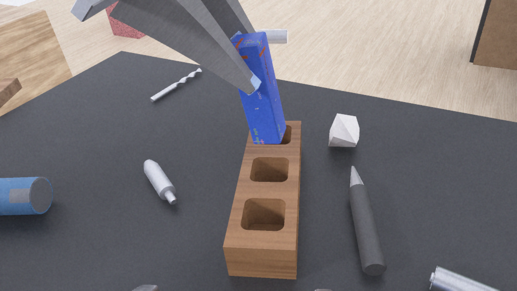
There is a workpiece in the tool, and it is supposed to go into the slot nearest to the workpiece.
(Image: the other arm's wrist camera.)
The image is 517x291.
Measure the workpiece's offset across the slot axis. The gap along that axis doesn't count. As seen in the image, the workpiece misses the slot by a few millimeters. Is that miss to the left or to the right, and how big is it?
To the right, 2.0 mm

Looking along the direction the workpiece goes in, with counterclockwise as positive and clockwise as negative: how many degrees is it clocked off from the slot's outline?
-9°

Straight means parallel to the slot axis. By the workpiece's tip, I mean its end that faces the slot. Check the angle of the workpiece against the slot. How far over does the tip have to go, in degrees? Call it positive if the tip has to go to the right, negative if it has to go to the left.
-8°

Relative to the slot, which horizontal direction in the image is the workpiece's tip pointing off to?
Right

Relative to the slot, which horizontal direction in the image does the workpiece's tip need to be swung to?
Left
